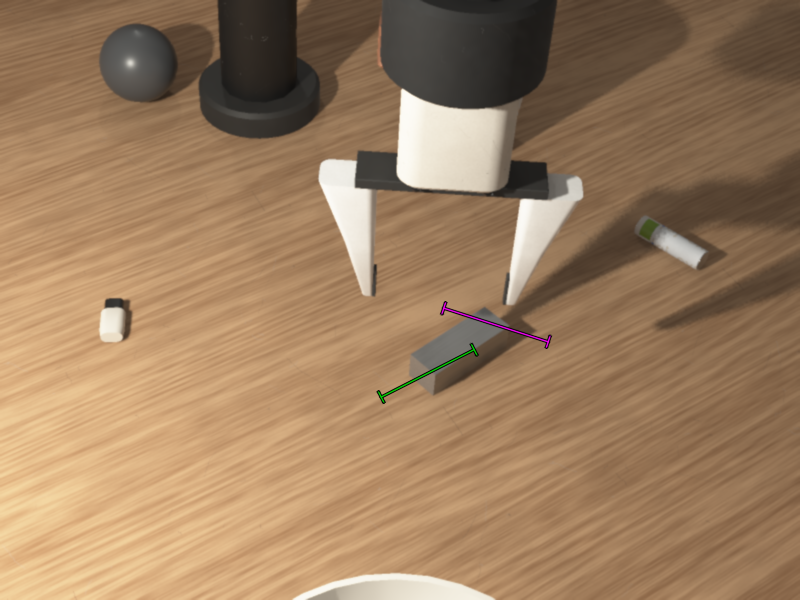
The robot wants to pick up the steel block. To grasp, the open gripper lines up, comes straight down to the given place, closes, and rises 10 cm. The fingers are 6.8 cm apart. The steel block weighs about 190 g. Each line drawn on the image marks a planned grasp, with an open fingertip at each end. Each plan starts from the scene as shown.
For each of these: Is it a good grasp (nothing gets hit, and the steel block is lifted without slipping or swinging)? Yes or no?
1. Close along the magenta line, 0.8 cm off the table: No
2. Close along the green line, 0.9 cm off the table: No
